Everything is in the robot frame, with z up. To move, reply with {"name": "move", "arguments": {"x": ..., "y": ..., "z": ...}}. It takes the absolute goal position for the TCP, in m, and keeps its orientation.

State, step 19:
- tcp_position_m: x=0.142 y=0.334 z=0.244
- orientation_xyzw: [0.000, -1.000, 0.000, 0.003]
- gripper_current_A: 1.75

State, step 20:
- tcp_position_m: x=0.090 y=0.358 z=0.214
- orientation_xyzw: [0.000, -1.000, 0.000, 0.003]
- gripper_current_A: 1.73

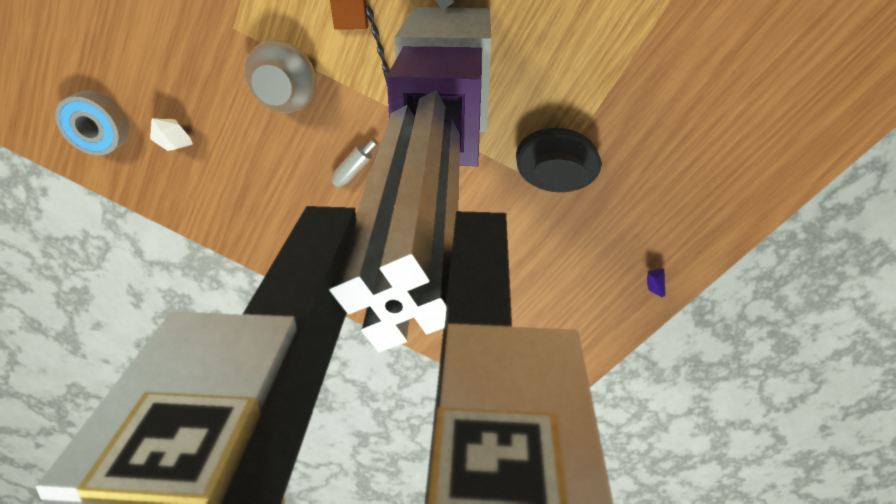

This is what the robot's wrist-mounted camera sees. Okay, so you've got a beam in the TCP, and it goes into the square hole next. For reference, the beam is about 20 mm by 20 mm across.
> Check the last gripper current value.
1.73 A
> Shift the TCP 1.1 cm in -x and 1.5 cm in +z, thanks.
{"name": "move", "arguments": {"x": 0.079, "y": 0.358, "z": 0.229}}
